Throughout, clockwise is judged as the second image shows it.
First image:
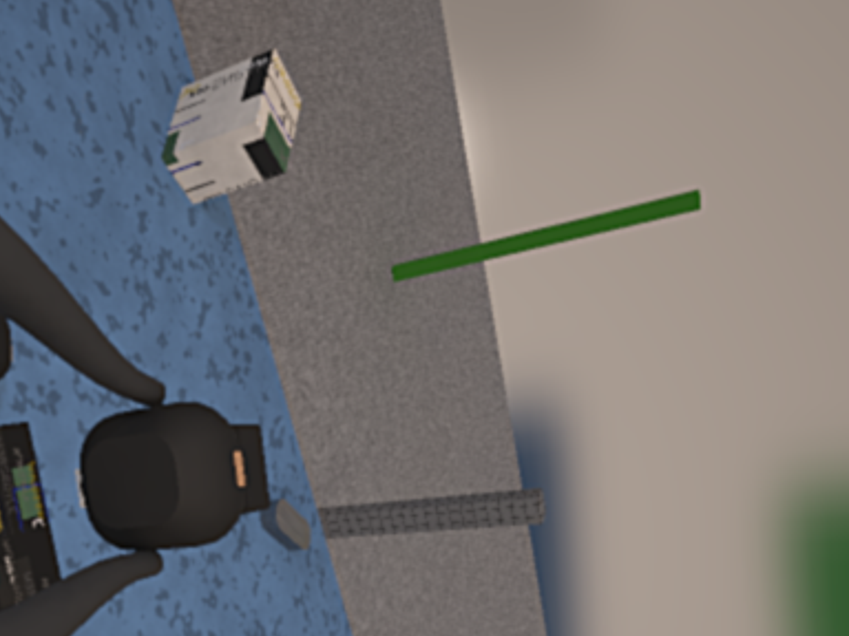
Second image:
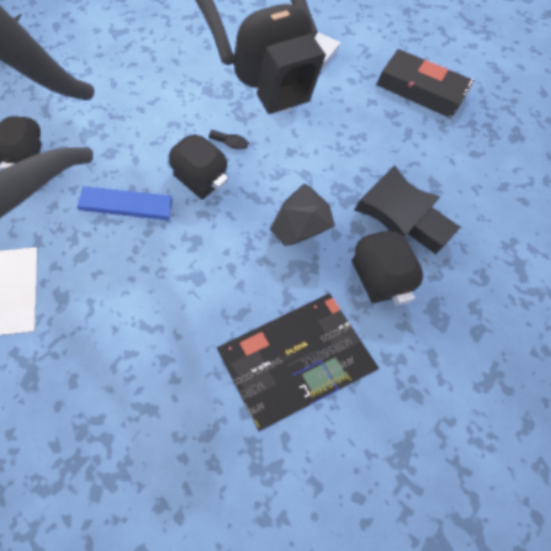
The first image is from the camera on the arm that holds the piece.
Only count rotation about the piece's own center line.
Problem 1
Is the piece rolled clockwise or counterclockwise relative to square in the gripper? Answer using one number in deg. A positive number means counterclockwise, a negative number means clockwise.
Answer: -6
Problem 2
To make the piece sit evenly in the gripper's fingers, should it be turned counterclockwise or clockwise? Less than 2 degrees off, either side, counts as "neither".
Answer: Counterclockwise
